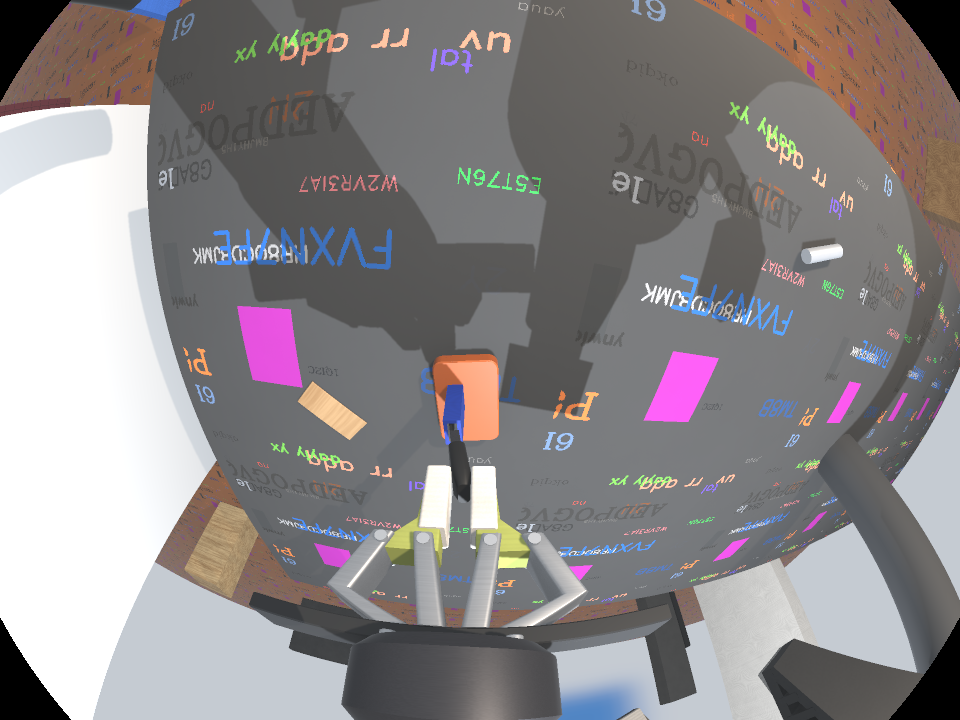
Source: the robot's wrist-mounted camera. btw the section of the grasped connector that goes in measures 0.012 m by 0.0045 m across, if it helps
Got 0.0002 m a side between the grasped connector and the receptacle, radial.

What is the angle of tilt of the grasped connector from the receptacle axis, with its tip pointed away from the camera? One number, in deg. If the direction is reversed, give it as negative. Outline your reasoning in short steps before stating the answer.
Tip at (454, 439)
30 mm back along its center line: (461, 480)
If it were straight, that would be at (451, 485)
The difference has a component of 4.8 px toward the camera
At about 1.44 px/mm, that's 4.8 / 1.44 = 3.3 mm
Its rear end leans asin(3.3 / 30) = 6° that way, so its tip points away from the camera
=> 6
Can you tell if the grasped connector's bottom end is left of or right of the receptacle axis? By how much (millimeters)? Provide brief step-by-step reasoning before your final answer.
Tip at (454, 439), receptacle at (452, 432)
Gap along the axis ≈ 5.3 mm
Pushed straight in, it lands at (455, 432)
Its miss has a component of 2.5 px right
Scale that way ≈ 1.95 px/mm
Offset = 2.5 / 1.95 = 1.3 mm
=> Right, 1.3 mm
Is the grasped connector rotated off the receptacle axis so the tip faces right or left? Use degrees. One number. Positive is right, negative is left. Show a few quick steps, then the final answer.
Tip at (454, 439)
30 mm back along its center line: (461, 480)
If it were straight, that would be at (451, 485)
The difference has a component of 10.2 px right
At about 2.32 px/mm, that's 10.2 / 2.32 = 4.4 mm
Its rear end leans asin(4.4 / 30) = 8° that way, so its tip points left
=> -8
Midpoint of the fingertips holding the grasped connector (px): (461, 478)
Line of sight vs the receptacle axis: 42 degrees
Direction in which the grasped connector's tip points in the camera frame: [-0.16, -0.40, 0.90]
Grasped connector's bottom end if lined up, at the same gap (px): (452, 439)
